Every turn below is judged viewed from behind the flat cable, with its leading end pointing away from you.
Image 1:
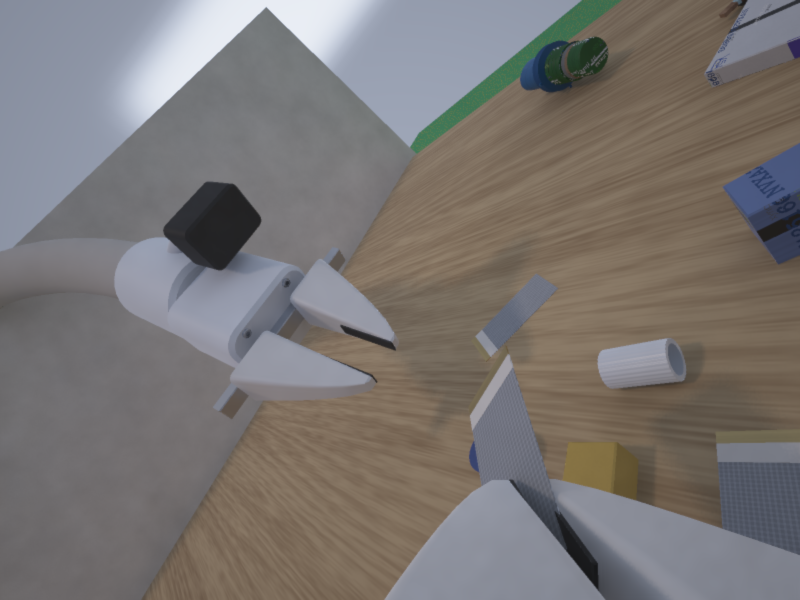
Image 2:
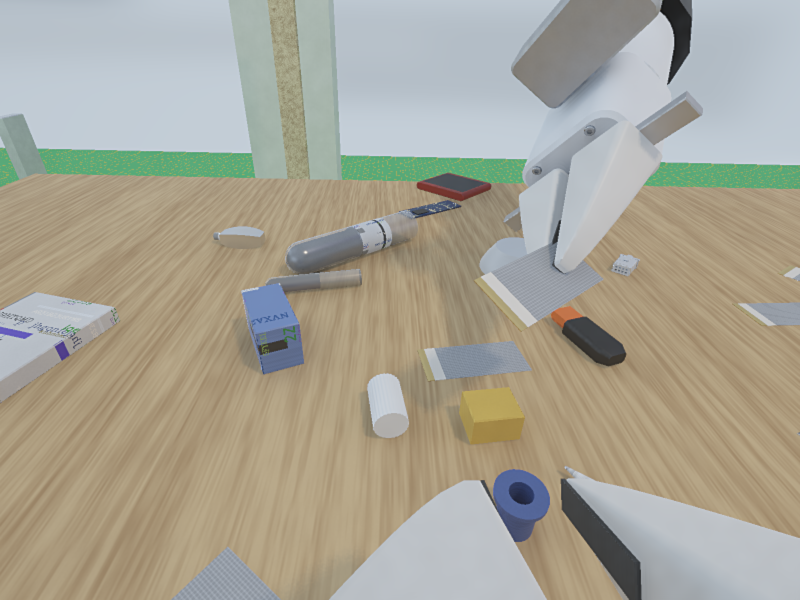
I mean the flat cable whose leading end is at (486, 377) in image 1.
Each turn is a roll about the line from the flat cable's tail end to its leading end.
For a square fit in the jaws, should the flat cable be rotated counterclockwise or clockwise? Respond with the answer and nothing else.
counterclockwise
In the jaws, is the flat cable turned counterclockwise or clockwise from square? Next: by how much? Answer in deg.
clockwise, 21°
